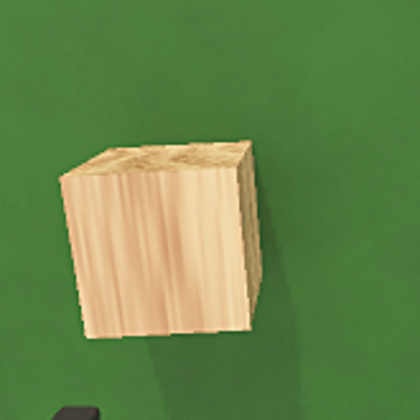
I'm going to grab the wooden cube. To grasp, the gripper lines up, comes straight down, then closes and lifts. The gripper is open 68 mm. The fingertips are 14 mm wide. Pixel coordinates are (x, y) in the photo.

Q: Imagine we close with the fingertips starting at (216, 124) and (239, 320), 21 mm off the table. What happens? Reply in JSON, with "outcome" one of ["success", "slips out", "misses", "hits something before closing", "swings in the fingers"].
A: {"outcome": "success"}
